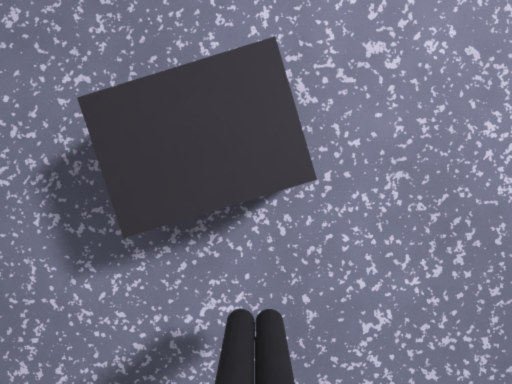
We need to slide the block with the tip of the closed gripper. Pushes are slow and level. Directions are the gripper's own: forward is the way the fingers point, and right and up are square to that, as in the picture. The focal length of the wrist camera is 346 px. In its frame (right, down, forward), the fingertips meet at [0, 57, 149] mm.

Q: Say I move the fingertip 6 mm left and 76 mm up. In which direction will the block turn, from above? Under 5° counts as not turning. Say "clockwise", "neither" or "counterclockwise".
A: counterclockwise

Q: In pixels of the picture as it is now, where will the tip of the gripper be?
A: [240, 148]

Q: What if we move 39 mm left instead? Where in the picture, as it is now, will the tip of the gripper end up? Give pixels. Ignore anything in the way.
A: [164, 324]

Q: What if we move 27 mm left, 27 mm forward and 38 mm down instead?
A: [202, 372]
